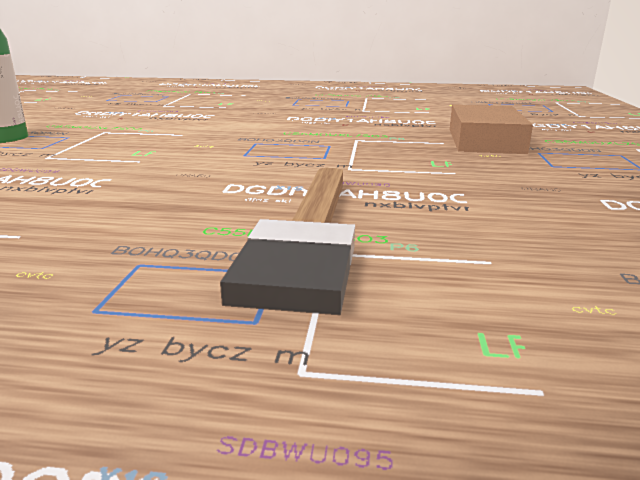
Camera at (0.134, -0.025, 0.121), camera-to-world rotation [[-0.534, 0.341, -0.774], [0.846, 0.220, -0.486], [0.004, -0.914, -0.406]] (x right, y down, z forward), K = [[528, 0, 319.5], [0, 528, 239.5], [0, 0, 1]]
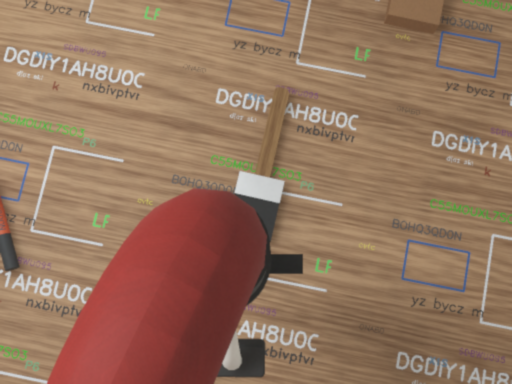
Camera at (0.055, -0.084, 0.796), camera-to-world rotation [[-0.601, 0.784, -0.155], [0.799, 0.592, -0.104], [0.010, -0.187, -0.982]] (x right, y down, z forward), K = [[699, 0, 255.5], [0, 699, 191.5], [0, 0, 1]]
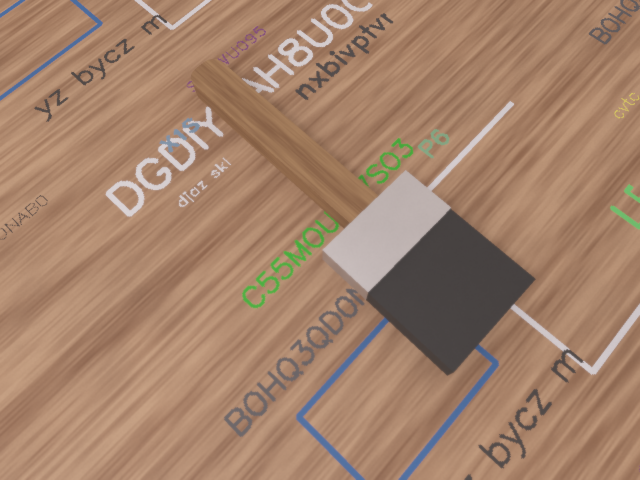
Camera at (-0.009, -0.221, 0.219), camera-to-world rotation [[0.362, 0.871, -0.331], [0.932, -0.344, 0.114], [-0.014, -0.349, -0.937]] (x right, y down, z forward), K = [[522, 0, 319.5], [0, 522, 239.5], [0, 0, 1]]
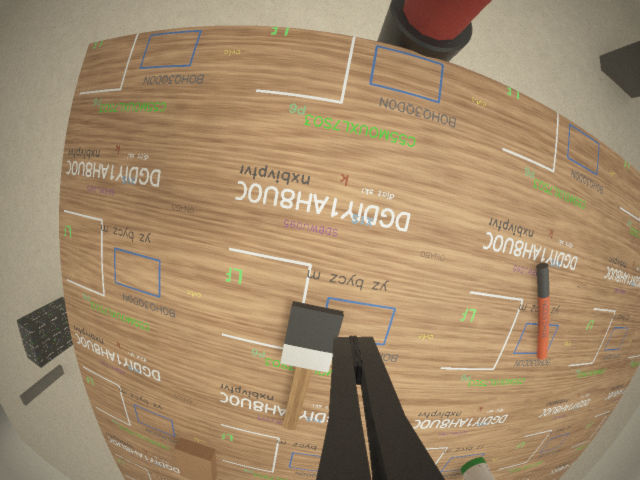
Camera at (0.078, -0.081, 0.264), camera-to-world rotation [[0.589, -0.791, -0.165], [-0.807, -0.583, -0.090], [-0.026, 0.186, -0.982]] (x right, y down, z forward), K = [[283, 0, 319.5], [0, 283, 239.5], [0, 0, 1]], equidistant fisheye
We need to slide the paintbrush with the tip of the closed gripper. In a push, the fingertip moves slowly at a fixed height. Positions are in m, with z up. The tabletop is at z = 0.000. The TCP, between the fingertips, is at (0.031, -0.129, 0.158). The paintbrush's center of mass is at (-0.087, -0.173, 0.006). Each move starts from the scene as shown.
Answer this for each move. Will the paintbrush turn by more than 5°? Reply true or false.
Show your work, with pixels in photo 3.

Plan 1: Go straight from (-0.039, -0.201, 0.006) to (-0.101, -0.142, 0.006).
Center of mass: (366, 217)
Path: (348, 342) to (415, 168)
Looking along the push, its line passes 0.012 m right of the center of mass.
Pushing on the right turns it counterclockwise.
Answer: true

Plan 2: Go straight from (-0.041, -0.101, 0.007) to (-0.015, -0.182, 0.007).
Center of mass: (366, 217)
Path: (564, 252) to (416, 381)
Looking along the push, its line passes 0.066 m left of the center of mass.
Pushing on the left turns it clockwise.
Answer: true

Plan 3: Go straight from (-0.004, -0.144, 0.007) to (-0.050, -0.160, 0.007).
Center of mass: (366, 217)
Path: (515, 372) to (428, 280)
The line of the push goes through the center of mass.
That leaves almost no lever to turn it.
Answer: false

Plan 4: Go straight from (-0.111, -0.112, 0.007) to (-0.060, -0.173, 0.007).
Center of mass: (366, 217)
Path: (466, 128) to (389, 270)
Looking along the push, its line passes 0.020 m left of the center of mass.
Pushing on the left turns it clockwise.
Answer: true

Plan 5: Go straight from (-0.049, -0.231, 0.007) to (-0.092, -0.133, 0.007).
Center of mass: (366, 217)
Path: (270, 345) to (443, 175)
Looking along the push, its line passes 0.011 m right of the center of mass.
Pushing on the right turns it counterclockwise.
Answer: true

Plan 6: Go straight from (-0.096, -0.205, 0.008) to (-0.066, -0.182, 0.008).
Center of mass: (366, 217)
Path: (289, 222) to (366, 265)
Looking along the push, its line passes 0.020 m right of the center of mass.
Pushing on the right turns it counterclockwise.
Answer: true

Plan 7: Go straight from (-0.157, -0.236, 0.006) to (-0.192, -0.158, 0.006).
Center of mass: (366, 217)
Path: (184, 134) to (311, 31)
Looking along the push, its line passes 0.090 m left of the center of mass.
Pushing on the left turns it clockwise.
Answer: true

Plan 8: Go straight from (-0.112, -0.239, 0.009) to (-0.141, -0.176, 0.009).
Center of mass: (366, 217)
Path: (204, 216) to (315, 118)
Looking along the push, its line passes 0.050 m left of the center of mass.
Pushing on the left turns it clockwise.
Answer: true
